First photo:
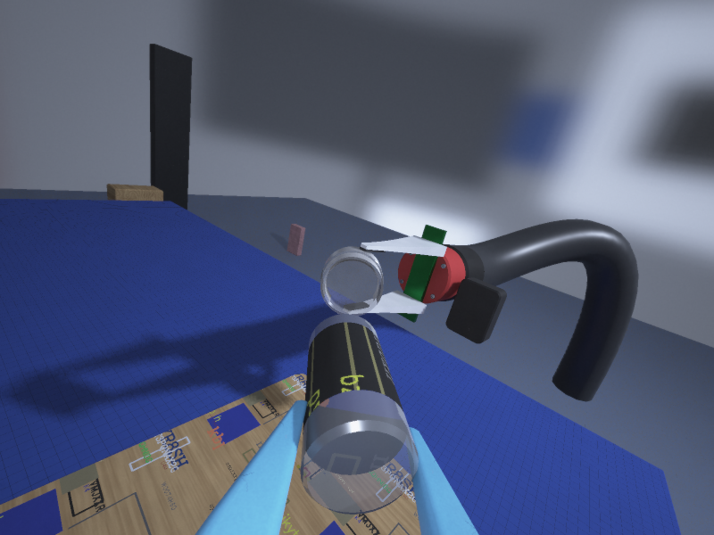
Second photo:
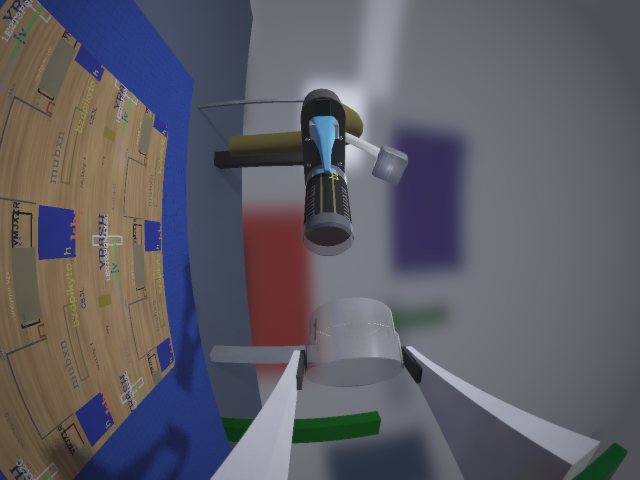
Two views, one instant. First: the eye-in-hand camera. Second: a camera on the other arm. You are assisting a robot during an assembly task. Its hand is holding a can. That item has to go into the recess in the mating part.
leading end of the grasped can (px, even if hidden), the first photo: (343, 343)
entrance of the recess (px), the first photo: (351, 287)
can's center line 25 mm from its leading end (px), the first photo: (347, 371)
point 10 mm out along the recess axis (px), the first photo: (351, 292)
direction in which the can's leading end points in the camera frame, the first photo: [-0.11, -0.29, 0.95]
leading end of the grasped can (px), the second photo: (328, 242)
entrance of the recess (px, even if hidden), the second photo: (350, 320)
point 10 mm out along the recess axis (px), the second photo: (349, 305)
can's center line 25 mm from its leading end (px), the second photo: (327, 218)
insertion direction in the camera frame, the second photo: [0.00, 0.68, -0.74]
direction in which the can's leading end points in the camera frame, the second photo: [0.00, 0.75, -0.66]
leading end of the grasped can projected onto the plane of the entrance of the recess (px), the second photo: (330, 321)
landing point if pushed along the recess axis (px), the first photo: (346, 300)
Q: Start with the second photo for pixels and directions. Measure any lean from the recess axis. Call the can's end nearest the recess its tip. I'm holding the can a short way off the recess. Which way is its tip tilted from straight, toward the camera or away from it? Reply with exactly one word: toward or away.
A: away
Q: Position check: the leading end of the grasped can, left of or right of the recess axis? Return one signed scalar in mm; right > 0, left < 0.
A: -11
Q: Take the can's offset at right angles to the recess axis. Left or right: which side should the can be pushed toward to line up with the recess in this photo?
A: right
